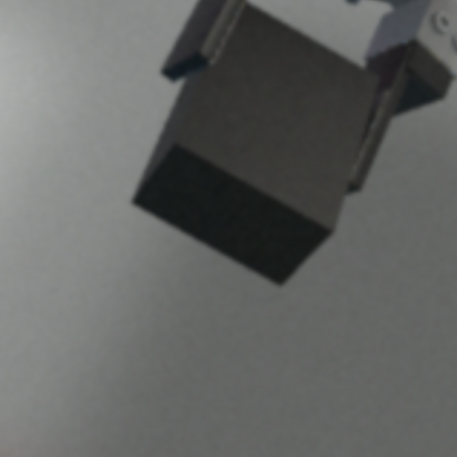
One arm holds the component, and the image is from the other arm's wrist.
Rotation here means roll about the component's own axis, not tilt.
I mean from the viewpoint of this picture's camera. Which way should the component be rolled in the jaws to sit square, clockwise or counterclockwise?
clockwise
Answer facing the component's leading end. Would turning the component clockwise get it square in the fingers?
yes
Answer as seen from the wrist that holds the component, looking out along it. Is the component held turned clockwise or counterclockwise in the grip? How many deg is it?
clockwise, 16°
